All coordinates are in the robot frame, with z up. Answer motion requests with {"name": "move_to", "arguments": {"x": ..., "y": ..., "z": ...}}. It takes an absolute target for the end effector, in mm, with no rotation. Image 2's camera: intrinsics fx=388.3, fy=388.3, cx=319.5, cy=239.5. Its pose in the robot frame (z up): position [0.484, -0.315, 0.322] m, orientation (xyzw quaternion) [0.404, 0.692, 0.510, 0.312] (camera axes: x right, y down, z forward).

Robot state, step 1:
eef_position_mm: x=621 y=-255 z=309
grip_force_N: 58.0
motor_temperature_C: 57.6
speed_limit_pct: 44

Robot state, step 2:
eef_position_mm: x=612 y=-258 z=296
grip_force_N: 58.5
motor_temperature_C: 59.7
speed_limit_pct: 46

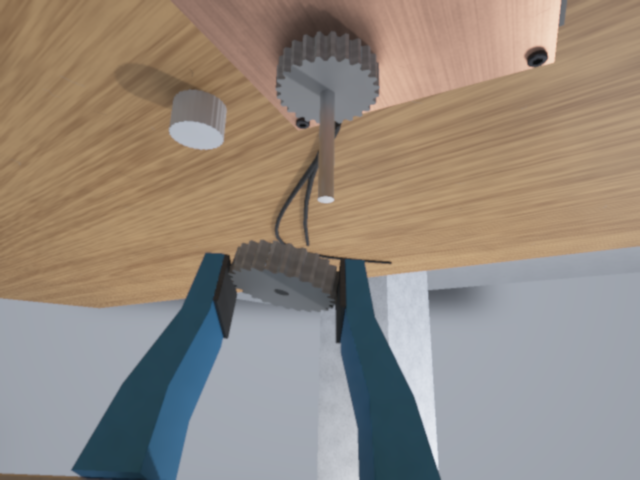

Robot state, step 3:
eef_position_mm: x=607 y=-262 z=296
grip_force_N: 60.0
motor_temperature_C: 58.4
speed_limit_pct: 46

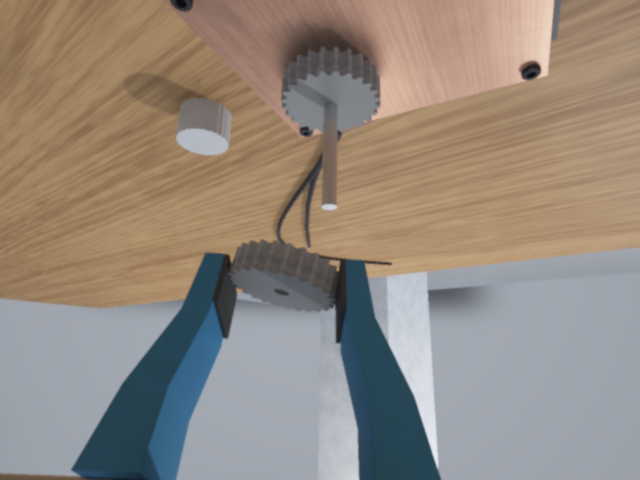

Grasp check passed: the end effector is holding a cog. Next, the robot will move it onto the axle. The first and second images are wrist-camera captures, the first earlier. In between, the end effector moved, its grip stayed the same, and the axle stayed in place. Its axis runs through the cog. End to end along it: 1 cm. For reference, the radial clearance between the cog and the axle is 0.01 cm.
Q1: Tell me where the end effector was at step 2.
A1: x=612 y=-258 z=296
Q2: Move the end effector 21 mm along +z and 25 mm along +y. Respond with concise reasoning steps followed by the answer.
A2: Now at x=607 y=-262 z=296
Move by x=0 y=25 z=21
x: 607 + 0 = 607
y: -262 + 25 = -237
z: 296 + 21 = 317
Final answer: {"name": "move_to", "arguments": {"x": 607, "y": -237, "z": 317}}
